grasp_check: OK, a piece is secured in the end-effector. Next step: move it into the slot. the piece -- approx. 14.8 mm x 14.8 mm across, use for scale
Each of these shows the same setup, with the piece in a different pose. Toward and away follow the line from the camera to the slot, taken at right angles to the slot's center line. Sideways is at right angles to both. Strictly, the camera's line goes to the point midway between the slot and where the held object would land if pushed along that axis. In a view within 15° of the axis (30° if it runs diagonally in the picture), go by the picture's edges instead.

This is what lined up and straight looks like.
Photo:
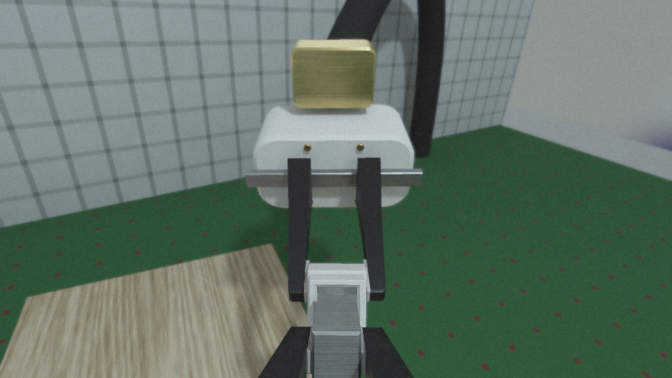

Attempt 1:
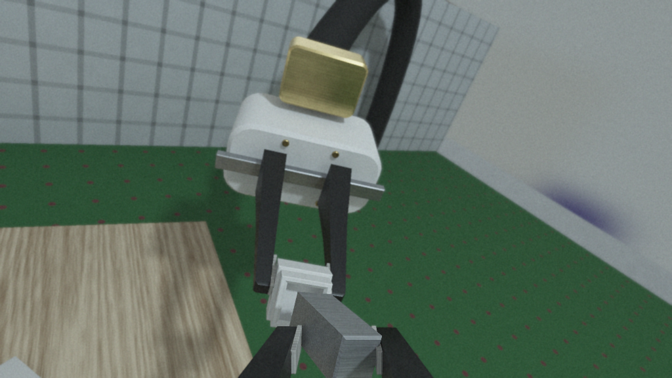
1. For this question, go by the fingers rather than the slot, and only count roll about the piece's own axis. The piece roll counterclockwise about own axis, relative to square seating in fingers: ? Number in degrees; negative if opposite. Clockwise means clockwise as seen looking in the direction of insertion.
-15

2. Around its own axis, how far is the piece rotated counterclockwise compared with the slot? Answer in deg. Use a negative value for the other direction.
-1

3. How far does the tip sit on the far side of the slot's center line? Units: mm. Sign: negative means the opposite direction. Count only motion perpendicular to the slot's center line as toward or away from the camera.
-4.1

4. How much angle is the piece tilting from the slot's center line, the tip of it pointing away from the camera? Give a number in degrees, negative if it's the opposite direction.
-8
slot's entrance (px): [302, 305]
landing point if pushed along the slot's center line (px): [304, 295]
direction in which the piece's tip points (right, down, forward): [-0.47, -0.12, 0.87]

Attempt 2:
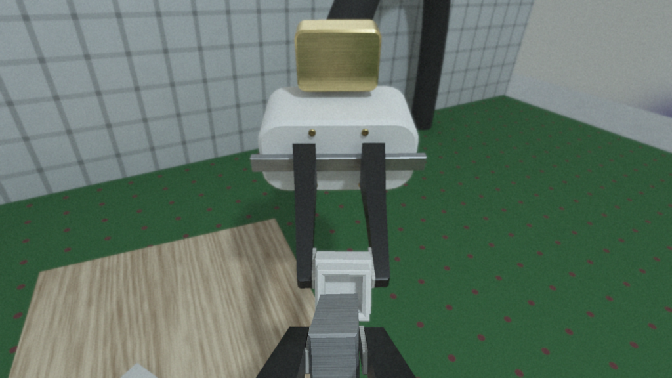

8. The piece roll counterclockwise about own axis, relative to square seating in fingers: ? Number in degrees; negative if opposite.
3

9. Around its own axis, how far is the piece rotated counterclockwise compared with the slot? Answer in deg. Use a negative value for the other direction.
3

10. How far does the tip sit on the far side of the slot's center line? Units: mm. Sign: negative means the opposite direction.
0.9

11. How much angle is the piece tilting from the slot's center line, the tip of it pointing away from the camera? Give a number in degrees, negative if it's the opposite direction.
4
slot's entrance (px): [343, 296]
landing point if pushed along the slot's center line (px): [339, 298]
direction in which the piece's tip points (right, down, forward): [0.06, -0.04, 1.00]

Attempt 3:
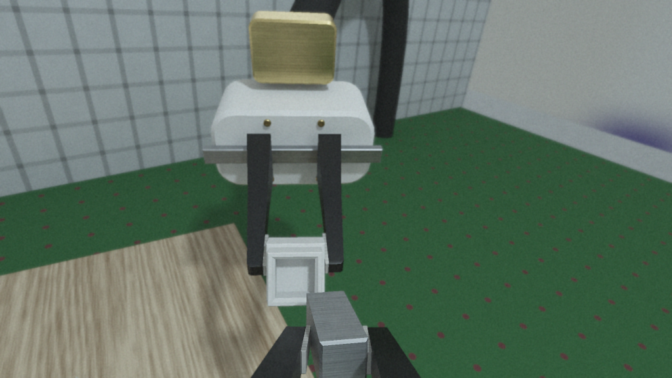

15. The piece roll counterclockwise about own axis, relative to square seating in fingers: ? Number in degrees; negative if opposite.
-1

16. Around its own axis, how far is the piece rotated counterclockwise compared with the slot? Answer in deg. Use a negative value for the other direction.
0

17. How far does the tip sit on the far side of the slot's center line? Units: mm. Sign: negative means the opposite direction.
9.6

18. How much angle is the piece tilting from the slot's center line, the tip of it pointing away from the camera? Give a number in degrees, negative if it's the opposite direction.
-3
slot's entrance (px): [295, 279]
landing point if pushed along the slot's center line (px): [323, 299]
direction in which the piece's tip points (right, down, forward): [-0.19, -0.12, 0.98]

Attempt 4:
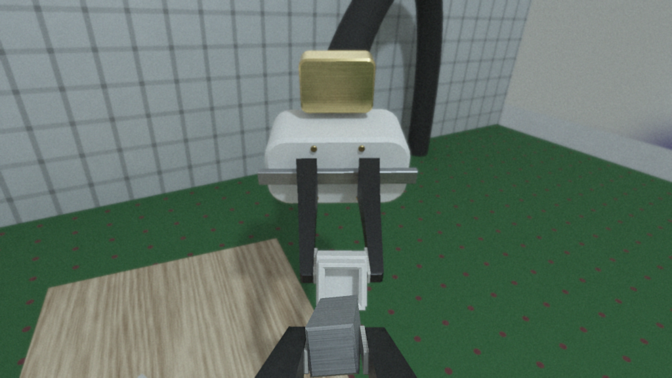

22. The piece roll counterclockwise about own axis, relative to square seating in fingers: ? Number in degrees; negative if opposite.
7

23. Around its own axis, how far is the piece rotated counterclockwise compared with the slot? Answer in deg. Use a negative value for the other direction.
7

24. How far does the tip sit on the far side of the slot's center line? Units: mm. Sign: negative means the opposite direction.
1.9

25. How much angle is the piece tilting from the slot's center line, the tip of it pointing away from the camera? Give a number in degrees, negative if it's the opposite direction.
4
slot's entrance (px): [341, 287]
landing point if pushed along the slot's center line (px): [340, 290]
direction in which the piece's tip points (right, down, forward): [0.09, 0.05, 0.99]

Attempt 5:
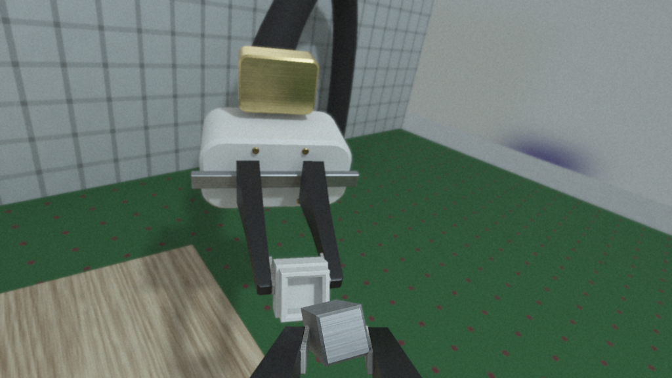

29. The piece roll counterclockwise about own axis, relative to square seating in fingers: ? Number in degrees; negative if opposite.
12

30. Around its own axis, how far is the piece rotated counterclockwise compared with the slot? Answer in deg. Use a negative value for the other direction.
8

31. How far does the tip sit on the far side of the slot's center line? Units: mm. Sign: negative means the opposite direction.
2.9

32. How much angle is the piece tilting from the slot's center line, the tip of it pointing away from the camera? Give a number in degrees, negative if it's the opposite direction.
15
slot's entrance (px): [305, 296]
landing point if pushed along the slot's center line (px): [309, 300]
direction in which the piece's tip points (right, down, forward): [-0.22, 0.25, 0.94]

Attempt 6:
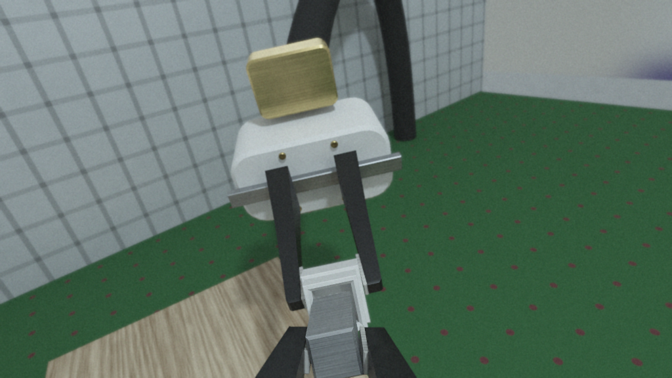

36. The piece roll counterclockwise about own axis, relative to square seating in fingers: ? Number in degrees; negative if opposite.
12

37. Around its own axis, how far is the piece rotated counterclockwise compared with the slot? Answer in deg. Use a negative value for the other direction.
0

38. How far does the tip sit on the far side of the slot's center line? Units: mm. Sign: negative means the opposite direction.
0.3

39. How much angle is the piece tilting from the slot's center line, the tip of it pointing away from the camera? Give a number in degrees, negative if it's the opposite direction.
0
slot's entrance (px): [335, 307]
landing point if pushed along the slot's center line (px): [335, 308]
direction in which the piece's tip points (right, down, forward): [0.01, -0.02, 1.00]

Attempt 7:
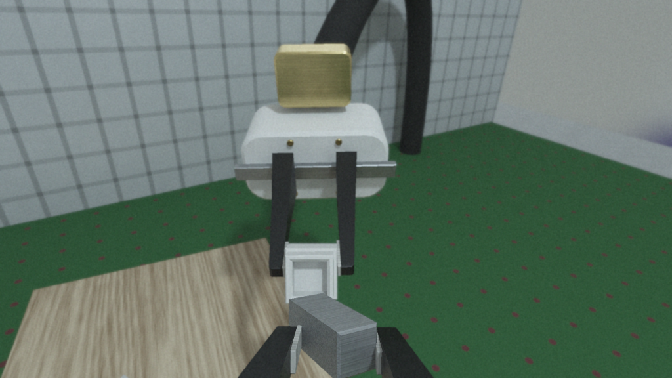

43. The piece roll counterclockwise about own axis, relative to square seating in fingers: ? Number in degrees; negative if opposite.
0

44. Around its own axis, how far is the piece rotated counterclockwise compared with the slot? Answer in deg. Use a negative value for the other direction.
-1

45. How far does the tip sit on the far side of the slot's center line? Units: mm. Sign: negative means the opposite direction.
5.2
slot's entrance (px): [309, 279]
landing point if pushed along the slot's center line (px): [310, 291]
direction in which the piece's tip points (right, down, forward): [-0.51, -0.02, 0.86]
